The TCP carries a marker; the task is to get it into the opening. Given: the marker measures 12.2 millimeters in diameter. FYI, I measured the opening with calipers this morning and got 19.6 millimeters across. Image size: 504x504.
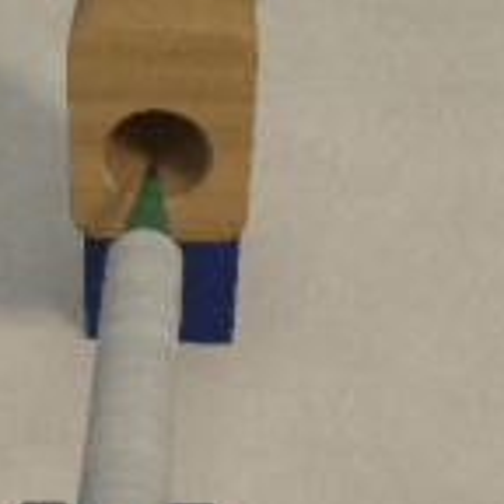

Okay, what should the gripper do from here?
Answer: It's lined up and straight, so slide it straight in.
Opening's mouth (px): (156, 158)
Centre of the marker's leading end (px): (152, 165)
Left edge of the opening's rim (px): (103, 155)
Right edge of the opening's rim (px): (209, 162)
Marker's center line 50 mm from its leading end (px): (137, 345)
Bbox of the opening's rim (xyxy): [103, 112, 209, 202]
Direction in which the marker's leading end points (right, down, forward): [0.06, -0.61, 0.79]
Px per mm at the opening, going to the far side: 4.6
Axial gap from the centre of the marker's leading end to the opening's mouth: 3 mm
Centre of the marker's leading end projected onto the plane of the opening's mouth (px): (153, 157)
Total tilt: 1°
